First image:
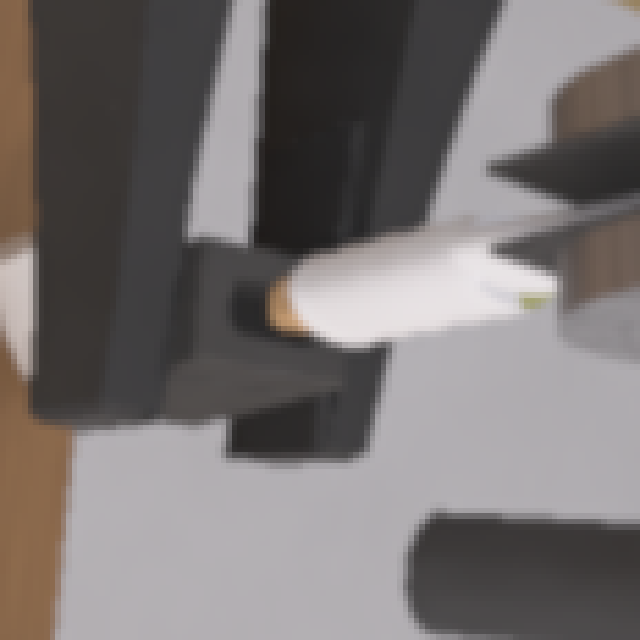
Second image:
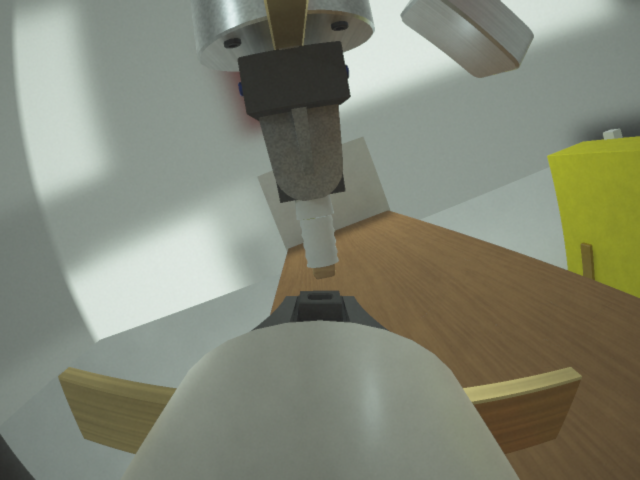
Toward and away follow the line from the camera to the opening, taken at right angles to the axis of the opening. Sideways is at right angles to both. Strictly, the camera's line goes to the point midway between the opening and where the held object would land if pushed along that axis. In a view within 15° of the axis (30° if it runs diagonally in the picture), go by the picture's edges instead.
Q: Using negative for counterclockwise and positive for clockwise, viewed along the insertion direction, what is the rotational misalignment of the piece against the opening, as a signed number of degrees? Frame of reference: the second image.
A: -7°
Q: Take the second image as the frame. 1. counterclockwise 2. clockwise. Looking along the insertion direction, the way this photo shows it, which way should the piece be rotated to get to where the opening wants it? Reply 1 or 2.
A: 2
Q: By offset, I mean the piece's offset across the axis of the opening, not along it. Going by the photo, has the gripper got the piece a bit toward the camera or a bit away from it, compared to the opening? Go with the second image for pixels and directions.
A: A bit away from the camera, 1.7 mm.
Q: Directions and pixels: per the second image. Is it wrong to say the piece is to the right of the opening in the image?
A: No
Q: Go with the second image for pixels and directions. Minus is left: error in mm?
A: 1.8 mm
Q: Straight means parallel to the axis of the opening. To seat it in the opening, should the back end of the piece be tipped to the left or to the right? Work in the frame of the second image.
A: right
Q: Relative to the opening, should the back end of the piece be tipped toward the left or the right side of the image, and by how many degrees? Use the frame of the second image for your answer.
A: Toward the right side, 9 degrees
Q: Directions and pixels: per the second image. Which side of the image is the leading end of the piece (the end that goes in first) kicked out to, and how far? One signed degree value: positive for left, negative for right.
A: -9°
